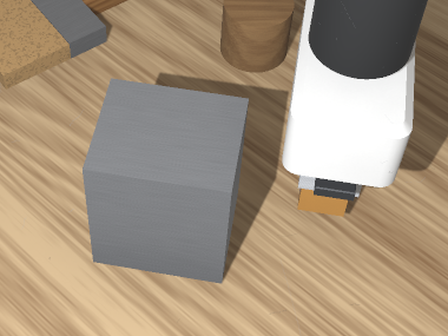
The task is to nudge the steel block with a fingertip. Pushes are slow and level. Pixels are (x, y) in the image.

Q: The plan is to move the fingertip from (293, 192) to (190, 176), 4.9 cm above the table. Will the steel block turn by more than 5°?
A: No
